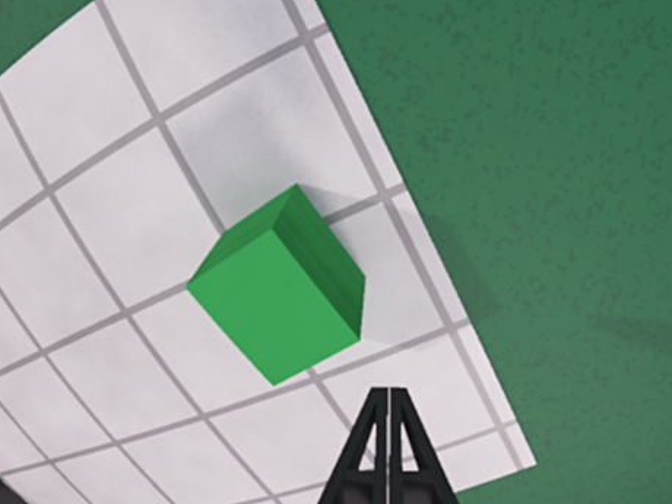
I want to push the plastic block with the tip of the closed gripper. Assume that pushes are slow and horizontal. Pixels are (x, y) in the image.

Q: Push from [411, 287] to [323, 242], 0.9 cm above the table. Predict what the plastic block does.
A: It slides, and turns counterclockwise by about 15° (seen from above).
